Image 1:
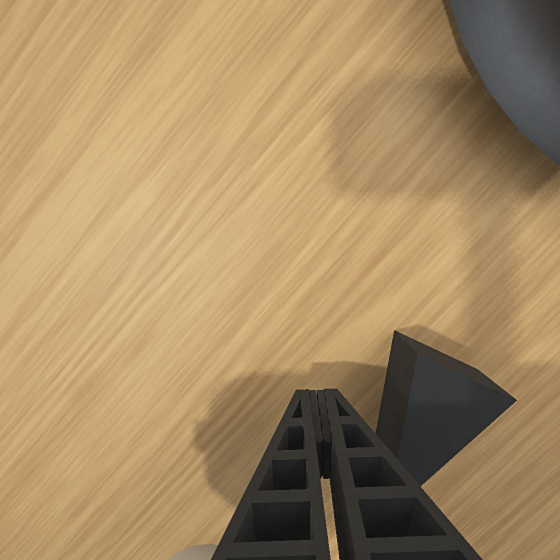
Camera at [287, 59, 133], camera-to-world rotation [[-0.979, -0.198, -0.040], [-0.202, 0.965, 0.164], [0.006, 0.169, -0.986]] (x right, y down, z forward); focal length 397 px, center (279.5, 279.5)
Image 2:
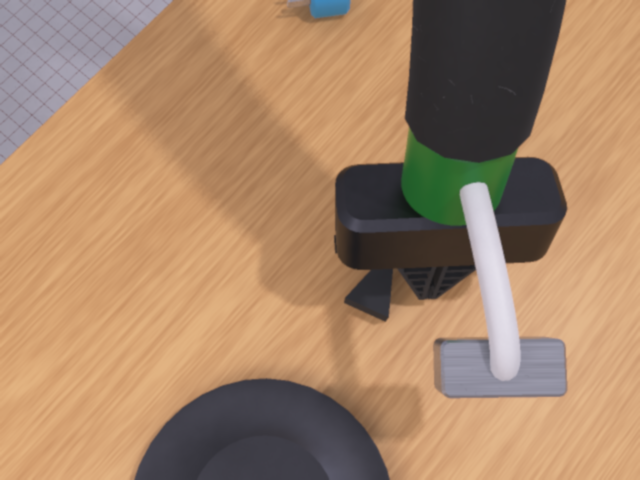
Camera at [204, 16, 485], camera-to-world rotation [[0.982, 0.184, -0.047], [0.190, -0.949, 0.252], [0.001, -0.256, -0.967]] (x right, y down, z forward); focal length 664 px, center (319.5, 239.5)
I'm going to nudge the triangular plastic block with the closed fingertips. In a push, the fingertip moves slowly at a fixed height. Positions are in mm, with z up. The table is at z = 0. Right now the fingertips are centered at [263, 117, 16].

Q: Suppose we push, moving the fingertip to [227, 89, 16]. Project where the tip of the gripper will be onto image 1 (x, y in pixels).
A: [449, 347]

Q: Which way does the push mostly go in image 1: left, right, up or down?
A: right

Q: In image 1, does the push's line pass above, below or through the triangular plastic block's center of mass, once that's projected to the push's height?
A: Above it

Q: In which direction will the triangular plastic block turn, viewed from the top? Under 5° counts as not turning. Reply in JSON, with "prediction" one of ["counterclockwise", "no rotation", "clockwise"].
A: {"prediction": "clockwise"}
